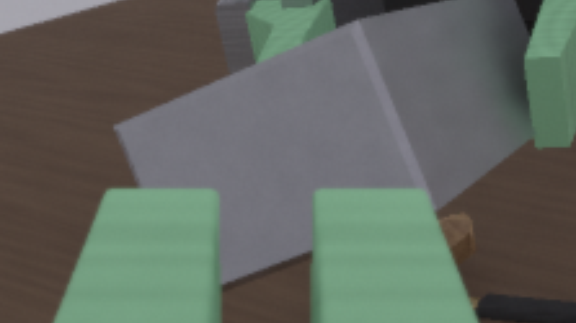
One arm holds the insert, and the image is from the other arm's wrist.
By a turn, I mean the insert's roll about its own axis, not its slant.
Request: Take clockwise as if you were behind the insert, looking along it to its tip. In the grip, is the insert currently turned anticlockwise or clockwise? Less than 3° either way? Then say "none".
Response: clockwise
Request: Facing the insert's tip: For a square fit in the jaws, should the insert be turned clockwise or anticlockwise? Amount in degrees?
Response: 19° clockwise
